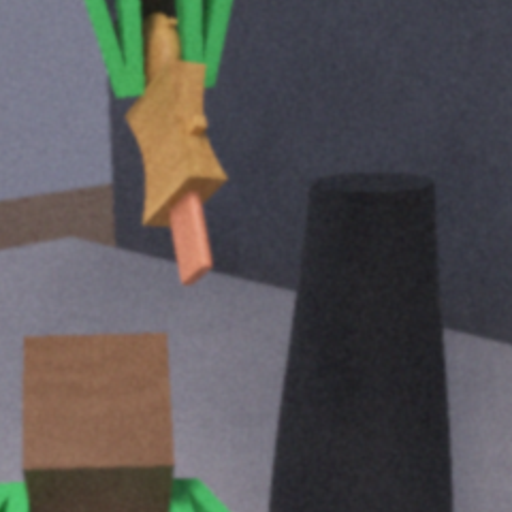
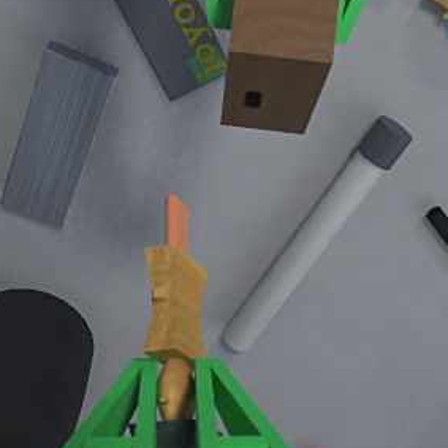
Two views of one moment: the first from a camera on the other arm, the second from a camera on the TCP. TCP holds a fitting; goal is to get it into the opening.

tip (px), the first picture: (197, 275)
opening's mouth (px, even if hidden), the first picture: (120, 408)
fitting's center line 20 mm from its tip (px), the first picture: (172, 140)
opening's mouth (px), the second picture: (252, 100)
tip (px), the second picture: (177, 202)
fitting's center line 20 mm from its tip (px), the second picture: (177, 315)
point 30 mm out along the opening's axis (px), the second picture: (233, 272)
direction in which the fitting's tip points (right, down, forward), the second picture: [-0.01, -0.96, 0.29]
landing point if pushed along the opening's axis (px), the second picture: (190, 92)
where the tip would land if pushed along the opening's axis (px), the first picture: (206, 406)

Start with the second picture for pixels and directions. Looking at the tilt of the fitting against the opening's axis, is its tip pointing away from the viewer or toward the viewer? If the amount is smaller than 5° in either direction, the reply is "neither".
away

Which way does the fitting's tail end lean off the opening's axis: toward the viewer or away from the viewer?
toward

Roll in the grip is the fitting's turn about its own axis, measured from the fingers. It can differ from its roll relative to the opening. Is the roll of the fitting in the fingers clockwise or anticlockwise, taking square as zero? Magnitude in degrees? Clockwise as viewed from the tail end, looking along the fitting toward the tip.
anticlockwise, 23.2°

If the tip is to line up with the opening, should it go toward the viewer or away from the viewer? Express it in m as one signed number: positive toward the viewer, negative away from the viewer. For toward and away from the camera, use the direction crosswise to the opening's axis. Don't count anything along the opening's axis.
0.0000

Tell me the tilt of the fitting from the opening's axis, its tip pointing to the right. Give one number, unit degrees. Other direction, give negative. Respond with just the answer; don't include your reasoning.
-6.7

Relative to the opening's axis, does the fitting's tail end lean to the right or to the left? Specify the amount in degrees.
right, 6.7°

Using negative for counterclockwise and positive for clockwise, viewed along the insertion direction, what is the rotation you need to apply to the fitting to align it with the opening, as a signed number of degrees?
+23.2°

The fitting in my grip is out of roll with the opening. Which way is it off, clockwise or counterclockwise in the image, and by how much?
Counterclockwise, by 23.2°.

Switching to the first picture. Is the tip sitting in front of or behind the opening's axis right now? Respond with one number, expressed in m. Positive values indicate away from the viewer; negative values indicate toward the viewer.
+0.0007
